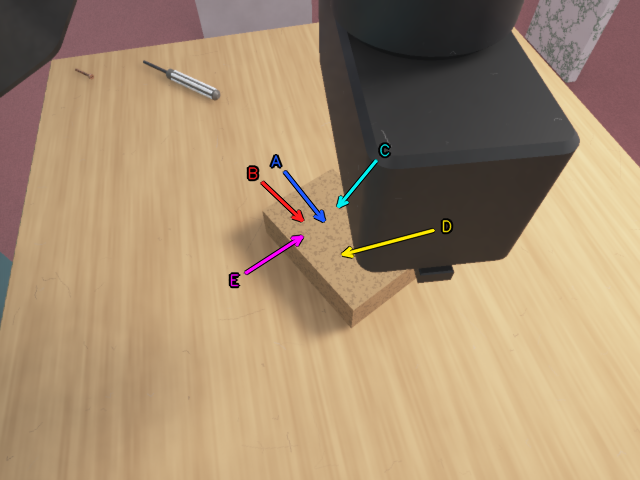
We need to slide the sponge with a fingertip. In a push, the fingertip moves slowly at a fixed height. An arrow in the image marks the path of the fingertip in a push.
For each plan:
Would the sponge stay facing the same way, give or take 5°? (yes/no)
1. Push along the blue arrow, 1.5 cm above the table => yes
